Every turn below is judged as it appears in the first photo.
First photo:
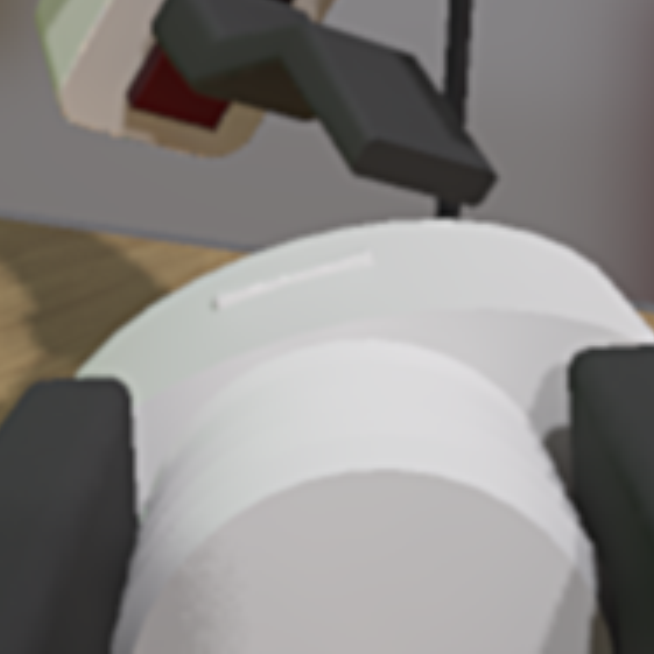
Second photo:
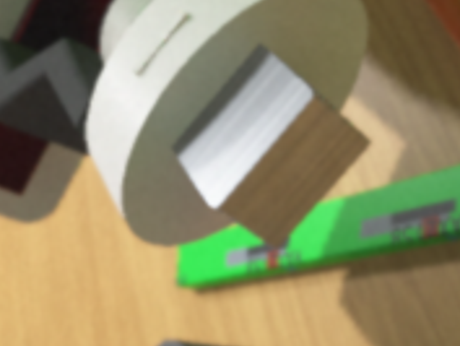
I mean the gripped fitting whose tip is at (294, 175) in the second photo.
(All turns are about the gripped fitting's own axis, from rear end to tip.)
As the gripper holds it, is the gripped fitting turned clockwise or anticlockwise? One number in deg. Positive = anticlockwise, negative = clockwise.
12.5
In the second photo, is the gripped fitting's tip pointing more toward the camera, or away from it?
Toward
